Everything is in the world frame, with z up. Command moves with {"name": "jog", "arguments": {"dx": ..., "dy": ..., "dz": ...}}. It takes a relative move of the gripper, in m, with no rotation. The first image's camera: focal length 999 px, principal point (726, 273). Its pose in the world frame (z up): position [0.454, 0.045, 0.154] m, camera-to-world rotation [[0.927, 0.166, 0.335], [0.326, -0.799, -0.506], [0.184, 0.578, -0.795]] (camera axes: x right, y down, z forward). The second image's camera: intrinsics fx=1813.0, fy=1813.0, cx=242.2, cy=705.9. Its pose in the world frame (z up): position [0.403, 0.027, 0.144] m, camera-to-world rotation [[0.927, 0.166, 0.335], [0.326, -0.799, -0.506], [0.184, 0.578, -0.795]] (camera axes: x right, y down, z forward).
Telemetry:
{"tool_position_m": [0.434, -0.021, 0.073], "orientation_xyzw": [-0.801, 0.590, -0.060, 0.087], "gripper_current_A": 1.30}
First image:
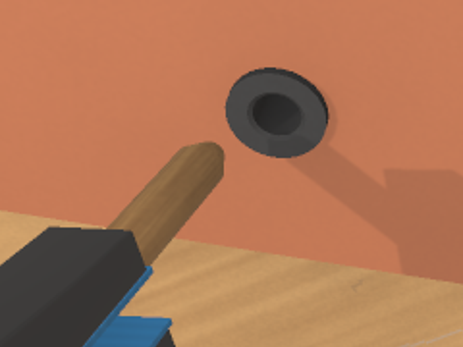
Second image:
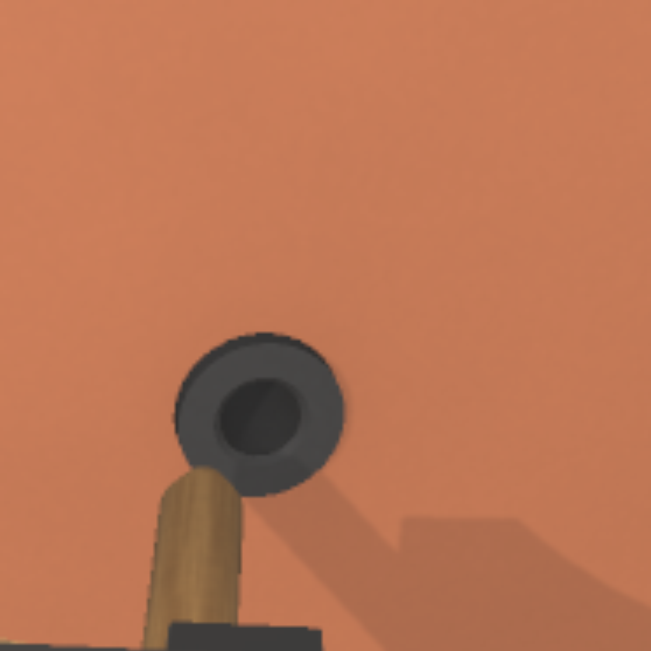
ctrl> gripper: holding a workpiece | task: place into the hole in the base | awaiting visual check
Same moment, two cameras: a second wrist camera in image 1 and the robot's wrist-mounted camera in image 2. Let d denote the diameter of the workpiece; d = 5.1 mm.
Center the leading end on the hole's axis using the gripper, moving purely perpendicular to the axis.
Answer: {"name": "jog", "arguments": {"dx": 0.005, "dy": 0.001, "dz": 0.000}}

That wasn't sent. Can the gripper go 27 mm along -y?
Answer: {"name": "jog", "arguments": {"dx": 0.000, "dy": -0.027, "dz": 0.000}}
